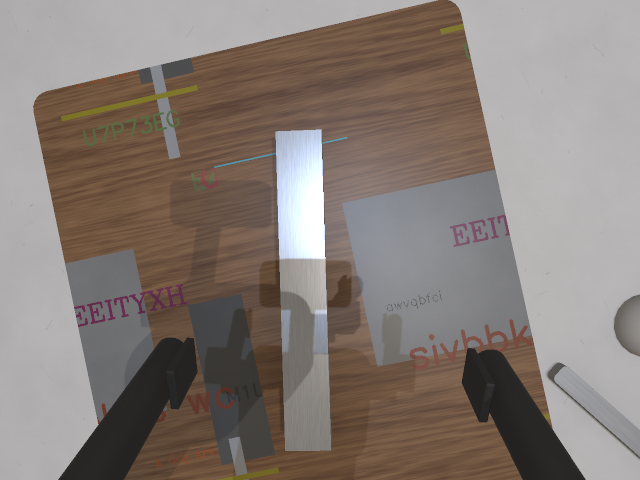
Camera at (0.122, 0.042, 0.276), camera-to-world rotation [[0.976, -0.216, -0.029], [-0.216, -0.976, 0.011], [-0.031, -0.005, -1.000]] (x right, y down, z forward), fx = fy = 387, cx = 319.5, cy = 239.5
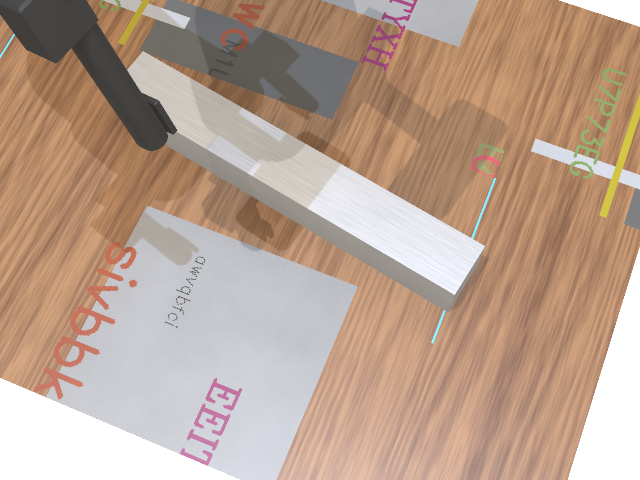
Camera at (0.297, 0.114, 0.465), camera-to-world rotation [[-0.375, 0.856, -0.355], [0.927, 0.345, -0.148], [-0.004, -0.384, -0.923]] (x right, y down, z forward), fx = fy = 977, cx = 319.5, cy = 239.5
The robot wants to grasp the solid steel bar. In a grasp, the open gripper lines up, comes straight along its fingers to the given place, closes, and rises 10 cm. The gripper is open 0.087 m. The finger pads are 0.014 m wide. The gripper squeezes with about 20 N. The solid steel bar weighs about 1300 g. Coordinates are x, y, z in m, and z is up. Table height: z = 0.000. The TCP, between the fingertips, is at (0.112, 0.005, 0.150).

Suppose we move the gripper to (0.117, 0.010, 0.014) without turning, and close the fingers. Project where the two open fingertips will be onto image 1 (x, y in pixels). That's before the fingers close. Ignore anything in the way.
(271, 287) and (400, 291)

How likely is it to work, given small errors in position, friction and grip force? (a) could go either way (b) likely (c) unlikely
b
